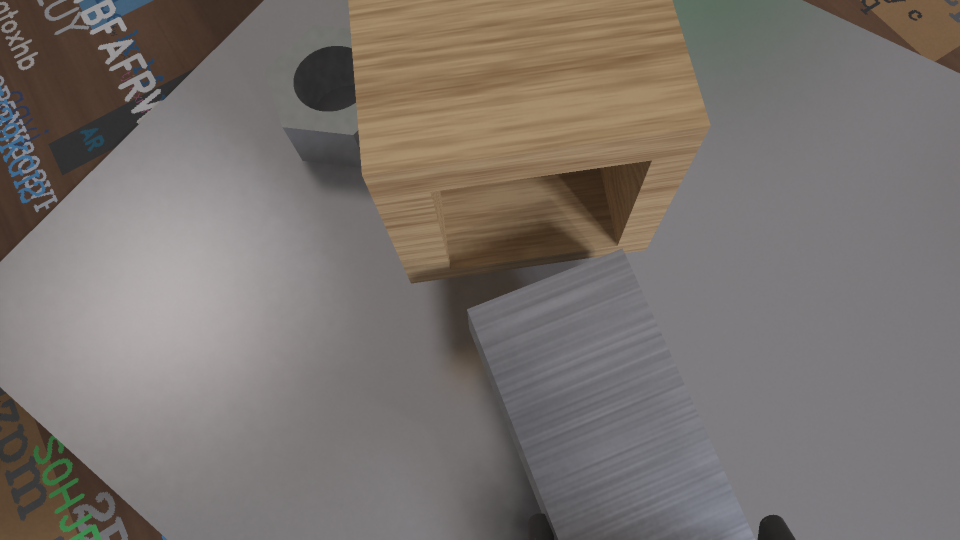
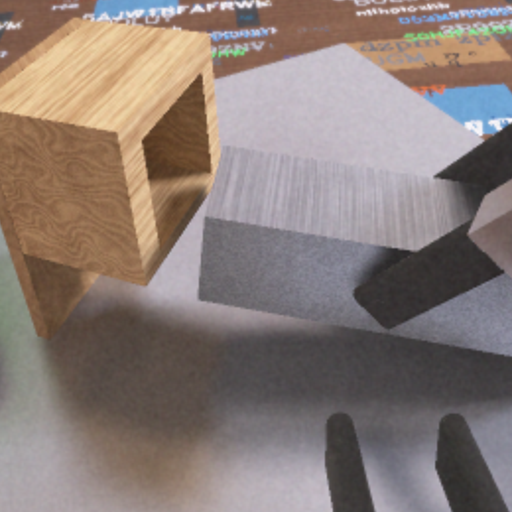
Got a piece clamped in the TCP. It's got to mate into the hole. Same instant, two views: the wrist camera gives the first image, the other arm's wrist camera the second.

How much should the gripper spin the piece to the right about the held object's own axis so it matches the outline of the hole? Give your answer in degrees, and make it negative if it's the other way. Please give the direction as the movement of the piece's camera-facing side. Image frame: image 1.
-1

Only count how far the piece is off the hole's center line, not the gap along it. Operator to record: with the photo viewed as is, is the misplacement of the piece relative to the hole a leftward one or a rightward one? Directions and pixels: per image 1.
Leftward

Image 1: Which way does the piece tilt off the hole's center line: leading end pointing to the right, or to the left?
left

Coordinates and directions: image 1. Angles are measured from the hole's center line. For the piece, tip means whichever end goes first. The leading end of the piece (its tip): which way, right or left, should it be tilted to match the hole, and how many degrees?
Right, 13°

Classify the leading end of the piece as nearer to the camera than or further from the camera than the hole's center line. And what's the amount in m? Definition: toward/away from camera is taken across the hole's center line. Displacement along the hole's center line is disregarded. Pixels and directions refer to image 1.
0.0220 m further

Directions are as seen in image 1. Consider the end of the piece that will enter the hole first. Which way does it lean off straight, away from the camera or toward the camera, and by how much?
Toward the camera, 10°

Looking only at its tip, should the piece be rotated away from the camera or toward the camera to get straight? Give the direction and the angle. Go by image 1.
Away from the camera, 10°

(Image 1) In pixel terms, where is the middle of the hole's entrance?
(537, 222)

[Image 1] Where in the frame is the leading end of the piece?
(537, 293)

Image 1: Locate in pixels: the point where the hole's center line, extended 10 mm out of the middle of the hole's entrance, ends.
(545, 268)

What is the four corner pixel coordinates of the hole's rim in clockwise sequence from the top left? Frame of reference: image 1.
(430, 191), (652, 160), (617, 245), (450, 269)

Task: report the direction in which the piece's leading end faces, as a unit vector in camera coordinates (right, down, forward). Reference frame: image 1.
[-0.37, -0.91, 0.19]

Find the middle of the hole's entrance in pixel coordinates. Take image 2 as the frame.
(181, 159)

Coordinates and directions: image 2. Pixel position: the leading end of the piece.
(210, 221)

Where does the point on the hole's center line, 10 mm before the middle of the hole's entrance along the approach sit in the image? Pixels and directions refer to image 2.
(211, 164)

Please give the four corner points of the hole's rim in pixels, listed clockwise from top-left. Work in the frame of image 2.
(201, 70), (212, 173), (159, 249), (141, 140)

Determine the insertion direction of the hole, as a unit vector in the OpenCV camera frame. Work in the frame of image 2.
[-0.91, -0.16, 0.38]

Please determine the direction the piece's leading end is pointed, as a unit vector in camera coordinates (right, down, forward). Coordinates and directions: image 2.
[-0.98, -0.15, 0.10]

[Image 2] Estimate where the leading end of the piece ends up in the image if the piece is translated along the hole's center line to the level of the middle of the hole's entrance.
(188, 216)

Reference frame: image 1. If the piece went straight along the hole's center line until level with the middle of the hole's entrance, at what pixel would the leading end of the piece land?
(532, 262)

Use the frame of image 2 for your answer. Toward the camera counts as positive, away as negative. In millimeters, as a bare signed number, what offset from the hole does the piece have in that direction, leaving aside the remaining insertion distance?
-14.4
